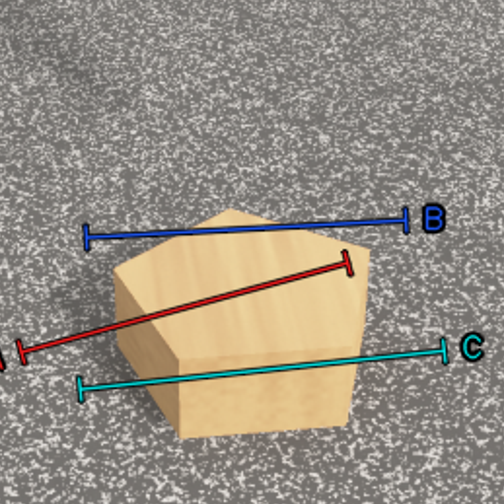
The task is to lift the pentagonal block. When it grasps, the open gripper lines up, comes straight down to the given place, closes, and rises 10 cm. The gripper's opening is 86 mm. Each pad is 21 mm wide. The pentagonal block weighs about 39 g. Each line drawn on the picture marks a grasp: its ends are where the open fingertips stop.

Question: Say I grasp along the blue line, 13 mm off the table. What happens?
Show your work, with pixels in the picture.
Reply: Open fingertips: (86, 237) and (406, 220)
Way in: clear.
The fingers overlap it by 11 mm from their tips.
They meet a corner or a slope.
That's too steep for friction to hold.
Answer: It slips out as the fingers close.
